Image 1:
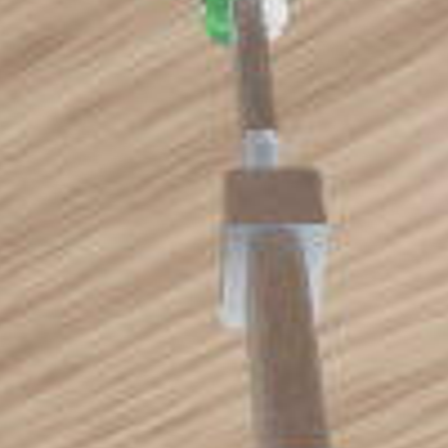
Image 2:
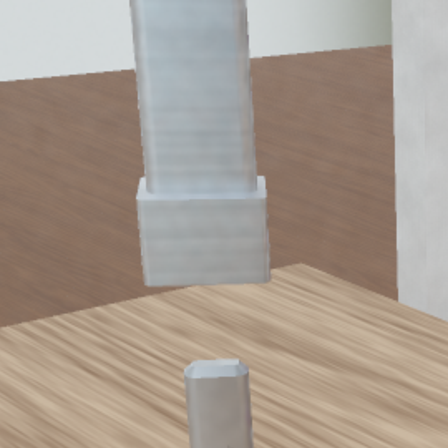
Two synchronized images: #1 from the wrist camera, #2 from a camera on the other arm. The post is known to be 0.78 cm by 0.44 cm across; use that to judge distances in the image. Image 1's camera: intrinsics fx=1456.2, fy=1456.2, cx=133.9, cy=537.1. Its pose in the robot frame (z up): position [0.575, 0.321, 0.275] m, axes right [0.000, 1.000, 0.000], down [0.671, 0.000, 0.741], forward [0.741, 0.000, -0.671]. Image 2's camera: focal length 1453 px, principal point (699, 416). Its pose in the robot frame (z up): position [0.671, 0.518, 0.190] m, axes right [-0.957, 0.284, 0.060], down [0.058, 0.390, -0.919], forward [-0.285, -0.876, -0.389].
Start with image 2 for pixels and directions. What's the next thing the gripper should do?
It's lined up and straight, so slide it straight on.
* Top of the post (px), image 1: (262, 162)
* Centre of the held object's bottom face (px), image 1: (268, 220)
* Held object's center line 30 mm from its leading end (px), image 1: (285, 392)
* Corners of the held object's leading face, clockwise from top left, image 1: (223, 167), (321, 167), (309, 270), (217, 270)
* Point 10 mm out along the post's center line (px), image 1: (266, 210)
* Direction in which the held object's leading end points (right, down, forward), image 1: [0.00, -0.74, 0.67]
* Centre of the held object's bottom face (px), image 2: (209, 271)
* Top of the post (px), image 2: (215, 362)
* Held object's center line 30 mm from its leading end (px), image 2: (190, 23)
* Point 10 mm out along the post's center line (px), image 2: (210, 287)
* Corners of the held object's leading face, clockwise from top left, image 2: (148, 260), (269, 257), (271, 284), (143, 287)
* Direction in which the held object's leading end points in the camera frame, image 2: [-0.06, 0.92, 0.39]
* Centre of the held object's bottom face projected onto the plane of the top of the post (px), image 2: (215, 362)
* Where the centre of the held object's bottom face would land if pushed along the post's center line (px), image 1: (262, 162)
